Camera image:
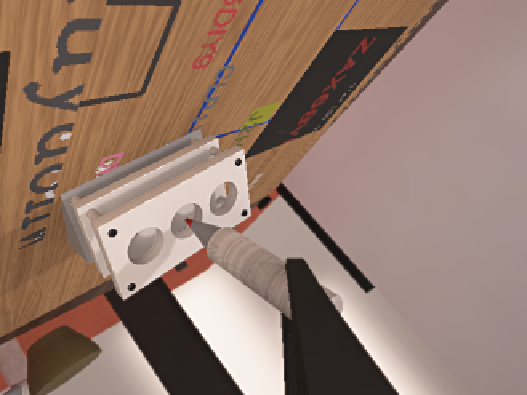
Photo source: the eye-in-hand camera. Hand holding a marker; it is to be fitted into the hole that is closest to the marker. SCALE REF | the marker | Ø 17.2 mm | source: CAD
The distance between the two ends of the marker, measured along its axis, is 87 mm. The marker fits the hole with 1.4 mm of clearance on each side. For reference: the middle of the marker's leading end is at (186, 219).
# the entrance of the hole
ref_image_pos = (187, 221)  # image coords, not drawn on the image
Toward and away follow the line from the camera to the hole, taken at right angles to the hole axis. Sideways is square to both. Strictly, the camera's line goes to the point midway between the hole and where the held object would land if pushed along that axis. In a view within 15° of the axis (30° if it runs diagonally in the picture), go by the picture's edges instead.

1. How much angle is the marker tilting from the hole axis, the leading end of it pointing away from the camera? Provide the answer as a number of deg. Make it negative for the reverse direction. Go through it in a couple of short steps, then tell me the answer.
Leading end at (186, 219)
50 mm back along its center line: (256, 268)
If it were straight, that would be at (256, 268)
The difference has a component of 0.0 px closer to the camera
At about 1.29 px/mm, that's 0.0 / 1.29 = 0.0 mm
Its tail end leans asin(0.0 / 50) = 0° that way
Answer: 0

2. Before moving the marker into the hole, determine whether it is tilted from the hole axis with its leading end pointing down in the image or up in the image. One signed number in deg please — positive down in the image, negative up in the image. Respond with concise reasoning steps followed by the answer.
Leading end at (186, 219)
50 mm back along its center line: (256, 268)
If it were straight, that would be at (256, 268)
The difference has a component of 0.0 px down in the image
At about 2.4 px/mm, that's 0.0 / 2.4 = 0.0 mm
Its tail end leans asin(0.0 / 50) = 0° that way
Answer: 0
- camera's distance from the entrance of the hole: 20.6 cm
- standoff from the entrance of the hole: 0.2 mm
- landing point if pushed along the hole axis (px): (186, 219)
